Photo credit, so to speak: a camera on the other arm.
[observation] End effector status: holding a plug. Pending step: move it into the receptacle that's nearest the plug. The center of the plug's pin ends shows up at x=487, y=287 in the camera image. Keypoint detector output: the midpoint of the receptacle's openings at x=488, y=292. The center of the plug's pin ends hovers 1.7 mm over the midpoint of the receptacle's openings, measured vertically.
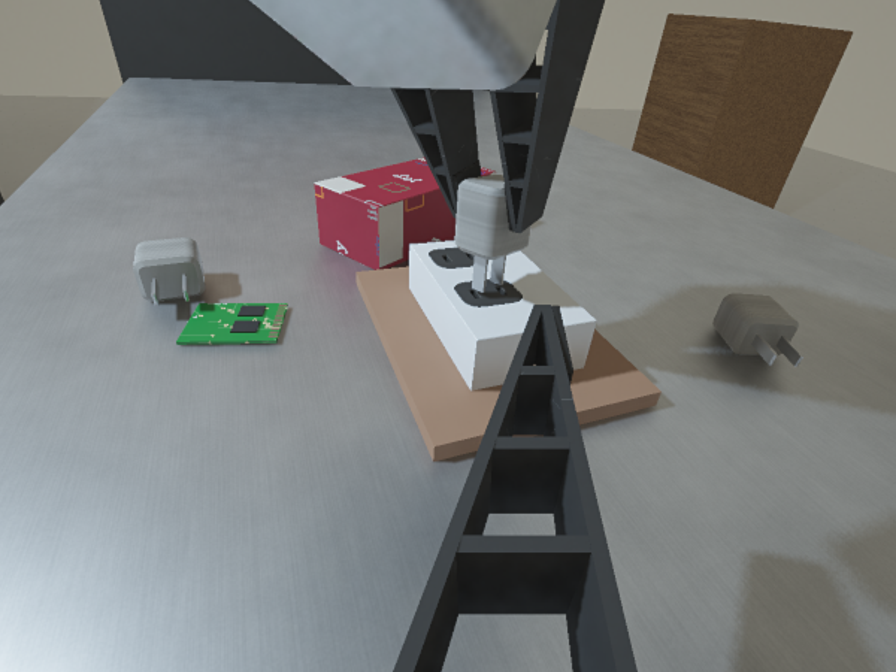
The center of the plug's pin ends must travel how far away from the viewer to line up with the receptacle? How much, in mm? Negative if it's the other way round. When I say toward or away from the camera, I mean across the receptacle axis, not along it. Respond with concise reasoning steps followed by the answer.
Tip at x=487, y=287, receptacle at x=488, y=292
Gap along the axis ≈ 1.7 mm
Pushed straight in, it lands at x=487, y=290
Its miss has a component of 1.5 px away from the viewer
Scale that way ≈ 1.09 px/mm
Offset = 1.5 / 1.09 = 1.4 mm
Answer: -1.4

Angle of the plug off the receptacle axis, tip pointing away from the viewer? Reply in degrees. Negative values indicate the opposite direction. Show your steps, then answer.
Tip at x=487, y=287
30 mm back along its center line: x=494, y=219
If it were straight, that would be at x=495, y=221
The difference has a component of 2.4 px away from the viewer
At about 0.88 px/mm, that's 2.4 / 0.88 = 2.7 mm
Its tail end leans asin(2.7 / 30) = 5° that way, so its tip points toward the viewer
Answer: -5

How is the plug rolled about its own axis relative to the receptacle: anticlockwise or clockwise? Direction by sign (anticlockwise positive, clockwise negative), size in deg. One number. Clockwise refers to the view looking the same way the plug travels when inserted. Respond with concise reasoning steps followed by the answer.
Across its tip, its midline runs from x=481, y=284 to x=493, y=289
Matched to the receptacle, that would run from x=484, y=284 to x=490, y=289
So it's rolled about 27° anticlockwise
Answer: 27

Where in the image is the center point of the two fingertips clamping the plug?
x=496, y=217

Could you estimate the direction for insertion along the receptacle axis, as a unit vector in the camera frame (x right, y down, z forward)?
[-0.08, 0.82, 0.56]
